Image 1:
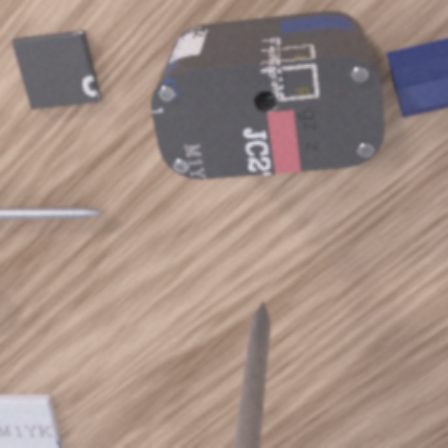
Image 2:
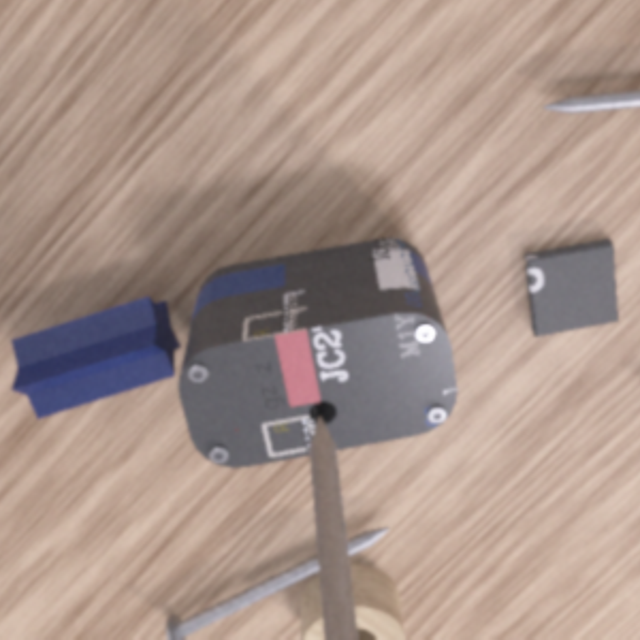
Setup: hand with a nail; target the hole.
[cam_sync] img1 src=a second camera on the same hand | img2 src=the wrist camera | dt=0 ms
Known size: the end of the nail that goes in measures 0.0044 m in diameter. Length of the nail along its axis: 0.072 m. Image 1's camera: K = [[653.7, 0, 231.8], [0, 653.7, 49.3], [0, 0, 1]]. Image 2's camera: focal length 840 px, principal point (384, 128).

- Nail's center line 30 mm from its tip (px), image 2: (335, 578)

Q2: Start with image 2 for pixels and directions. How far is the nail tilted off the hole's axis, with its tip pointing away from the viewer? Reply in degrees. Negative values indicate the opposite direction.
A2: -6

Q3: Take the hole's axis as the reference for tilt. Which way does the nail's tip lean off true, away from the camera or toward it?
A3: Toward
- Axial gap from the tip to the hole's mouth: 40.2 mm
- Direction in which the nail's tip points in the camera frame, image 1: [0.12, -0.26, 0.96]
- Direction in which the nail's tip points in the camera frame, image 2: [-0.14, -0.43, 0.89]
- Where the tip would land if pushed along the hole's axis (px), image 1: (267, 198)
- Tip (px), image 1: (263, 302)
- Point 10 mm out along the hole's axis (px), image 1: (264, 119)
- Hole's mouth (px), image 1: (265, 101)
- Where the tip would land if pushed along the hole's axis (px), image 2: (314, 297)

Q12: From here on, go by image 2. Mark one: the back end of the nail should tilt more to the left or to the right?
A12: left

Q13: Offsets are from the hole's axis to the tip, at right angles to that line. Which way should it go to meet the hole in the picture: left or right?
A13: Right
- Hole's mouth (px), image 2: (323, 413)
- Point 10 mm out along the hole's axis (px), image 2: (324, 442)

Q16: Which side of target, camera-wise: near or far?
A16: Near.

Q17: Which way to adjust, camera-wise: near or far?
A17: Far.
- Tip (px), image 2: (319, 418)
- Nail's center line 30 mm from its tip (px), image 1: (251, 408)

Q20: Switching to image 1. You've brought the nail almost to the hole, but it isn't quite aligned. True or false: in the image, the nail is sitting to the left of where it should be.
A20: False

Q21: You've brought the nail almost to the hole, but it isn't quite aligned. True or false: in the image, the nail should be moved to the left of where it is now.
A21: True
